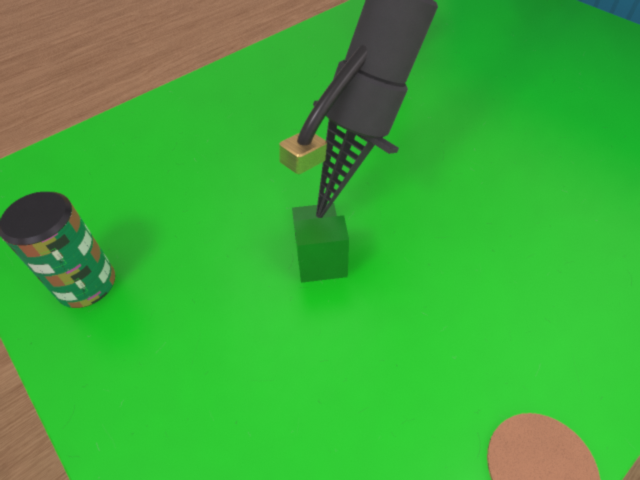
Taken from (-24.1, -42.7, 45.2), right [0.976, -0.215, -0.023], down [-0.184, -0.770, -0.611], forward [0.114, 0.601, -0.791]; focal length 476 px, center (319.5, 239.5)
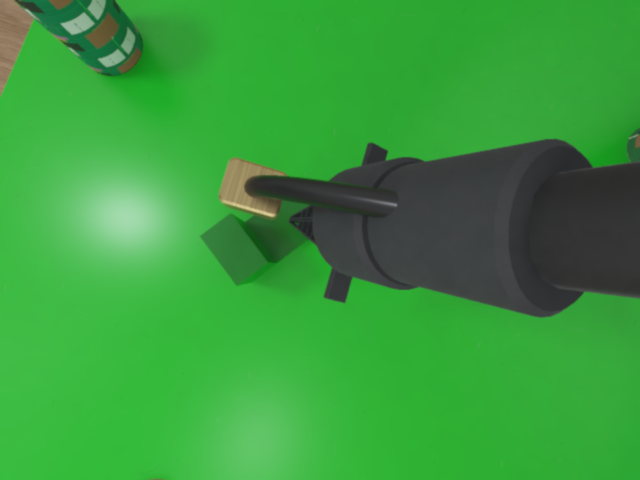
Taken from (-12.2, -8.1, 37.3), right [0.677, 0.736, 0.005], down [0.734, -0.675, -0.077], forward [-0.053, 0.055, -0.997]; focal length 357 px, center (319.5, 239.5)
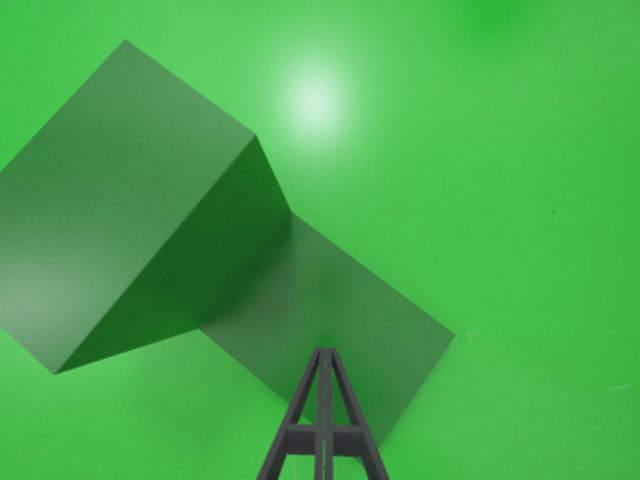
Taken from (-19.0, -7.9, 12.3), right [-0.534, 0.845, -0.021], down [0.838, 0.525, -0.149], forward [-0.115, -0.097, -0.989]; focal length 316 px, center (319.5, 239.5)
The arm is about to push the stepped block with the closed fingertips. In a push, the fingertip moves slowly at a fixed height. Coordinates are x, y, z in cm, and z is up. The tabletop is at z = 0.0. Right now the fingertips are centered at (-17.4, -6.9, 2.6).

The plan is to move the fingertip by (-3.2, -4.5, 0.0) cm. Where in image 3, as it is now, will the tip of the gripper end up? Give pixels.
(260, 188)

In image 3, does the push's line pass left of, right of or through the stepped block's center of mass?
Right of it

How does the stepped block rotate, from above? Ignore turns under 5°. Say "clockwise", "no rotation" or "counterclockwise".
counterclockwise
